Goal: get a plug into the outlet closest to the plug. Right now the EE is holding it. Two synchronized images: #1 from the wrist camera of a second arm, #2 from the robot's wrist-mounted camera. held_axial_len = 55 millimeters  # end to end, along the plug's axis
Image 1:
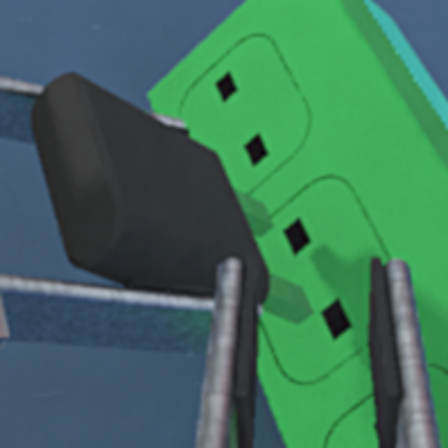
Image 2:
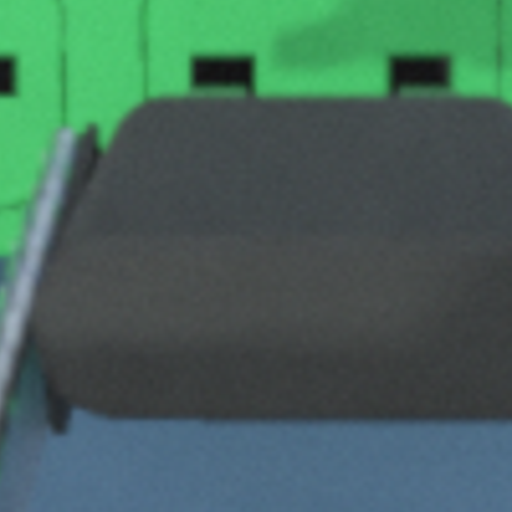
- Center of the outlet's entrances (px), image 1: (315, 276)
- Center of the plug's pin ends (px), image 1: (282, 262)
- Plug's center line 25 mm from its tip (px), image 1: (197, 222)
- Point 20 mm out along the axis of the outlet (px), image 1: (254, 247)
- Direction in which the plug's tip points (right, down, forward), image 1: [0.59, 0.36, 0.72]
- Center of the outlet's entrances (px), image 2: (321, 75)
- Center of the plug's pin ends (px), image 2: (322, 106)
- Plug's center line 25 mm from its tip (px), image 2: (326, 184)
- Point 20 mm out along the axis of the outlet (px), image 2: (323, 126)
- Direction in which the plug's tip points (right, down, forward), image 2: [0.00, -0.19, 0.98]
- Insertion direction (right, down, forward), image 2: [0.00, -0.19, 0.98]
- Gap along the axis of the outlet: 0.0108 m
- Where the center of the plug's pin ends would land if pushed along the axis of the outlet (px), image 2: (321, 79)
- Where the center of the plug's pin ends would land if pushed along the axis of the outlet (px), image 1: (314, 277)
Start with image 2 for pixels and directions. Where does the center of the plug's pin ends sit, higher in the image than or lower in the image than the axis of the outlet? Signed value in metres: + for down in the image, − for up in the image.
0.0005
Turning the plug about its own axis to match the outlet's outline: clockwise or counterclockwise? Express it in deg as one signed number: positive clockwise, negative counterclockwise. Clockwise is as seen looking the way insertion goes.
0
